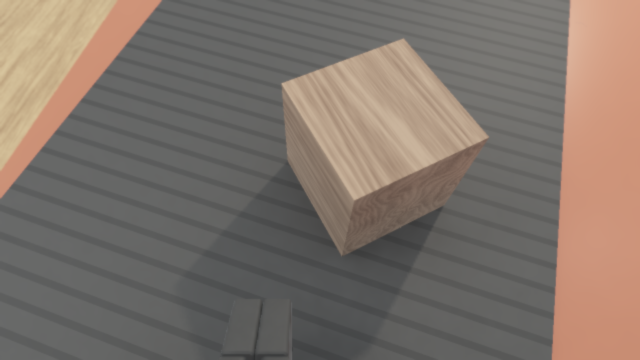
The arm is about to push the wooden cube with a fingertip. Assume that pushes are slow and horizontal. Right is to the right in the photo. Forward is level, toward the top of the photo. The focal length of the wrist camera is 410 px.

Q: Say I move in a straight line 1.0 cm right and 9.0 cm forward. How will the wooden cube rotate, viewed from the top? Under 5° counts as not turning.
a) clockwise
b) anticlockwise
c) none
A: a

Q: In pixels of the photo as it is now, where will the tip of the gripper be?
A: (299, 118)

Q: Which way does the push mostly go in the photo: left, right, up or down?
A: up
